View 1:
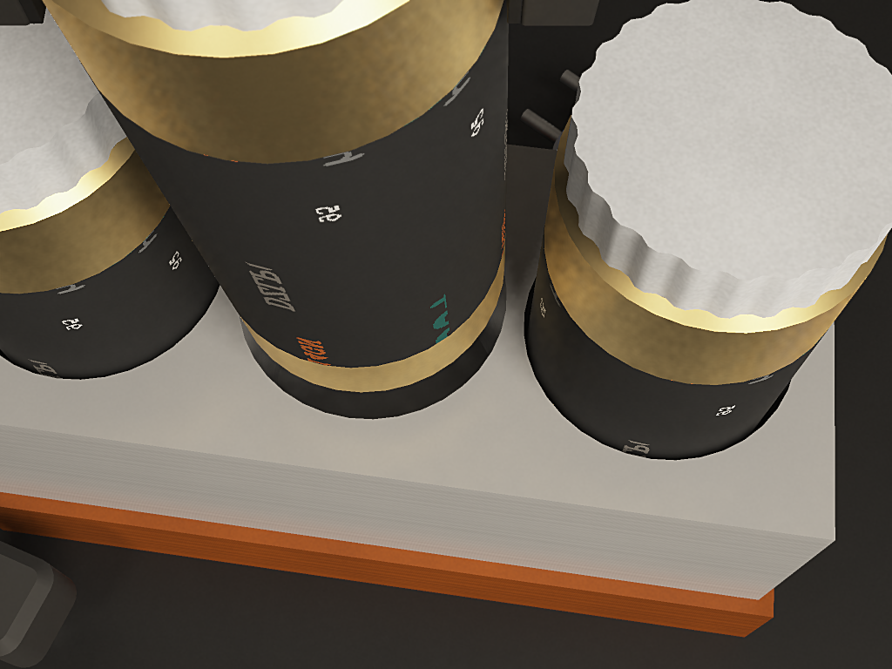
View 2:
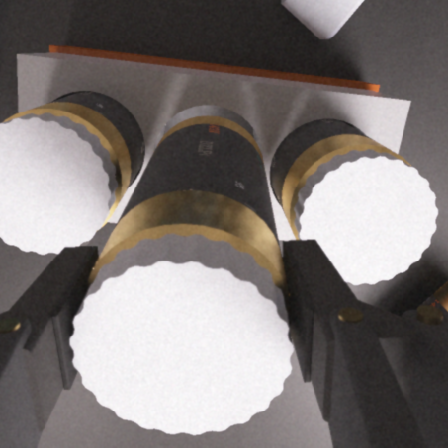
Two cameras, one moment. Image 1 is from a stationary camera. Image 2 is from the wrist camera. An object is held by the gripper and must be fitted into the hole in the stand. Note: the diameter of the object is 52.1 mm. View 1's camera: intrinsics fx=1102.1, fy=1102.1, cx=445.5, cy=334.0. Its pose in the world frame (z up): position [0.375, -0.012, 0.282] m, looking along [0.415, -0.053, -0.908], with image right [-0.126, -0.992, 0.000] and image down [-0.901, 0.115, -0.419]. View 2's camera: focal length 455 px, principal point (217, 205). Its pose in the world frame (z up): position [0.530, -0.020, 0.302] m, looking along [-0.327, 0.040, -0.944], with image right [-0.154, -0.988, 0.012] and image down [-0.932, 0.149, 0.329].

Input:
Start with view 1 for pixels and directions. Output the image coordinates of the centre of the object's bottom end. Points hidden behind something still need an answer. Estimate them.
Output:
(369, 265)
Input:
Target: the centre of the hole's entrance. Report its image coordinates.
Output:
(372, 293)
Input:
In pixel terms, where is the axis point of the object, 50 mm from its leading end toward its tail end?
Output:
(332, 132)
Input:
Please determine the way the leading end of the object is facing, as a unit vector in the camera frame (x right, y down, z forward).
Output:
[0.05, 0.34, 0.94]
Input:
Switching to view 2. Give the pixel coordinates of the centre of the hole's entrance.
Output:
(208, 160)
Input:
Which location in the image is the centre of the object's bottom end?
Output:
(208, 169)
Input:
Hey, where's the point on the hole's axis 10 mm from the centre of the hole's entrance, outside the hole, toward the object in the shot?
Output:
(207, 165)
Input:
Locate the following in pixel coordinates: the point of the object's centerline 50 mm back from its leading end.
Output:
(201, 215)
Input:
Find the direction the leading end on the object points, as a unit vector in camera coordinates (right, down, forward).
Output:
[0.03, -0.41, 0.91]
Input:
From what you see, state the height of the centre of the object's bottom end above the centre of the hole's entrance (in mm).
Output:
13.8 mm
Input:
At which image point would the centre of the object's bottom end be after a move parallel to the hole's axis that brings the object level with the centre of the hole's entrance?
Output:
(208, 162)
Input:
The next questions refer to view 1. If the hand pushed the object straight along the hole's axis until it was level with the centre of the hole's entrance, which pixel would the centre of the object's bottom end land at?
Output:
(373, 297)
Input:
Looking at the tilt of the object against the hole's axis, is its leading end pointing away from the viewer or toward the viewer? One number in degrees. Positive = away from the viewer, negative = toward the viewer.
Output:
+5
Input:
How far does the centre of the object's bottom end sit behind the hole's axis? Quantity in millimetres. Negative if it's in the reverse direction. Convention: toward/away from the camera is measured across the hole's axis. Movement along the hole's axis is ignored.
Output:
-1.0
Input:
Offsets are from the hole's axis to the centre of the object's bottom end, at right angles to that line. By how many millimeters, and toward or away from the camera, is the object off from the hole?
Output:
1.0 mm toward the camera.
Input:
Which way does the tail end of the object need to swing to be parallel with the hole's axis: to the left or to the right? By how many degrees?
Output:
right, 3°
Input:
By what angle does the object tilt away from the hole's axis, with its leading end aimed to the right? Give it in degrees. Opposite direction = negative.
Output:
+3
